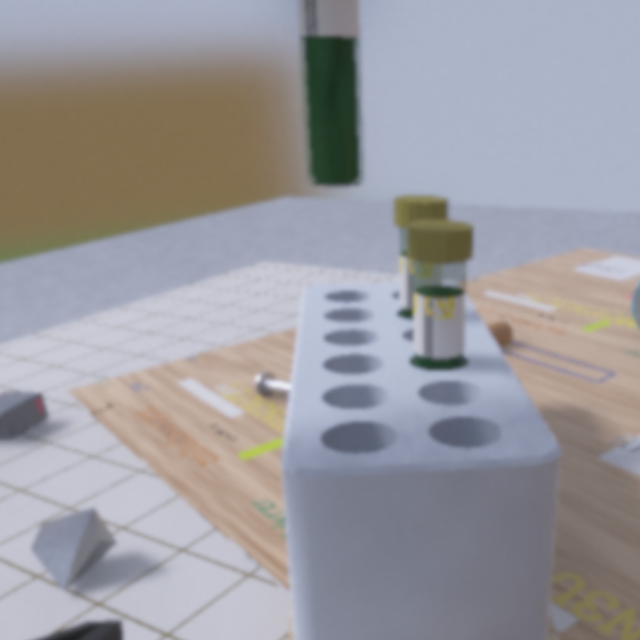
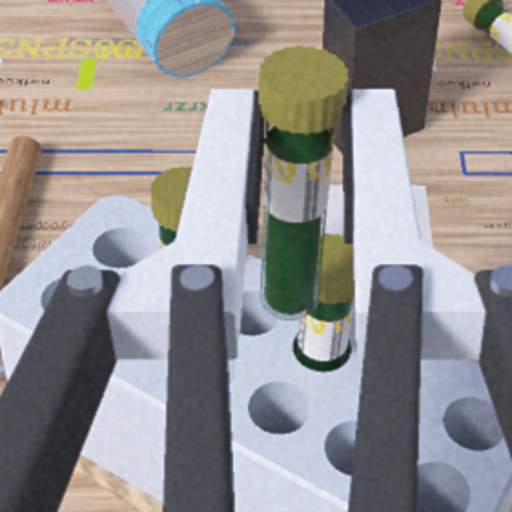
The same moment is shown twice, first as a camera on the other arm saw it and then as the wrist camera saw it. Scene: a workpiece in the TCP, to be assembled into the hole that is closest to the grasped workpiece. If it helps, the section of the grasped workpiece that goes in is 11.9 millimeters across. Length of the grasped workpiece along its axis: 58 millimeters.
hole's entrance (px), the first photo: [353, 363]
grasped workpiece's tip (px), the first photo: [336, 183]
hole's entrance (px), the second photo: [279, 407]
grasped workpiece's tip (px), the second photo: [289, 299]
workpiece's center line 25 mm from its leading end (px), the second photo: [294, 212]
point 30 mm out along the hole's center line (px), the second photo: [285, 324]
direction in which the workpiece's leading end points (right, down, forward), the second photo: [-0.07, 0.75, 0.66]
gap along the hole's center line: 4.1 cm
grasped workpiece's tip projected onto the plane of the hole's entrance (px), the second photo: [279, 418]
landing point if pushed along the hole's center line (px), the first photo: [343, 366]

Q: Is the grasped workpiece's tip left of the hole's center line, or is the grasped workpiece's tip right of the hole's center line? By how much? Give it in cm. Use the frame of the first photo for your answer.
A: 0.2 cm left

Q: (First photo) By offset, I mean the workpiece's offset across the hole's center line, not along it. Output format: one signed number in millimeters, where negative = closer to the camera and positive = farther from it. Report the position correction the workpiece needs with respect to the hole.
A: 2
